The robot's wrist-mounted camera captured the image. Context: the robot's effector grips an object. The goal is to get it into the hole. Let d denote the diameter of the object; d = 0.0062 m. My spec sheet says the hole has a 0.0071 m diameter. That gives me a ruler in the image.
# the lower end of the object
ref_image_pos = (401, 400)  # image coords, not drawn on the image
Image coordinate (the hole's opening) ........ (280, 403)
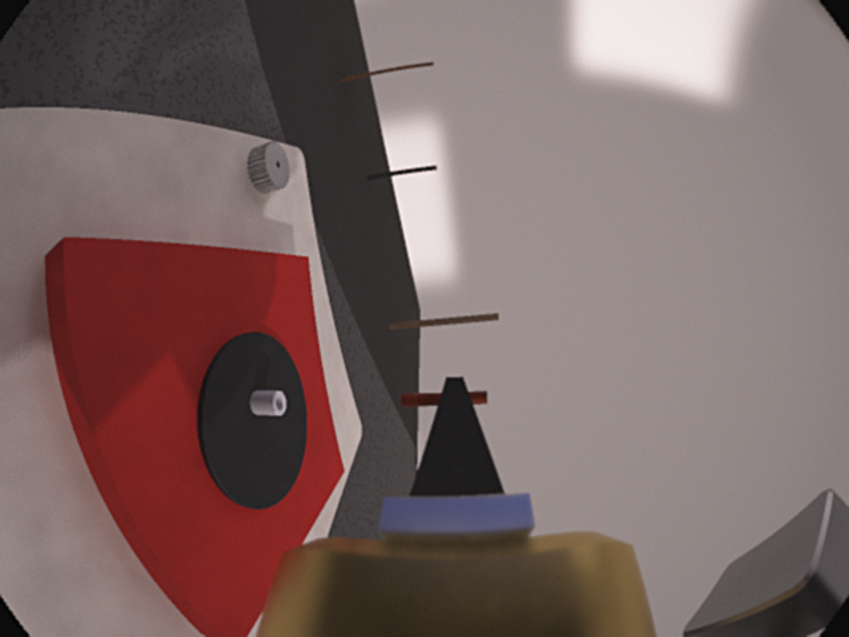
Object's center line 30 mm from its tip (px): (468, 398)
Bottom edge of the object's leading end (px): (402, 406)
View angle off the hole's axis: 57°
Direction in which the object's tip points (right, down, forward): [-0.99, 0.05, 0.09]
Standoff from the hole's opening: 67.3 mm
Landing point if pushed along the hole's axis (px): (276, 401)
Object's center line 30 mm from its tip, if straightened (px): (468, 395)
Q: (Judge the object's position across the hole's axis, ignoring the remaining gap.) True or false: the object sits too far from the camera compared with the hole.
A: False
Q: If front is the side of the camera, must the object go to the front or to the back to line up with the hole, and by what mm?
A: To the back, 3.9 mm.
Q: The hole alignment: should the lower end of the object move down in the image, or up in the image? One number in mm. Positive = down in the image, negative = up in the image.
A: 0.8
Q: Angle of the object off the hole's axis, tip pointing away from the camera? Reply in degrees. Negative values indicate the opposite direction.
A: -2
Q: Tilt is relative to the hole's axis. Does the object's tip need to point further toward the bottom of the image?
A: Yes
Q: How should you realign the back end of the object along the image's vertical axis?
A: Tilt it up
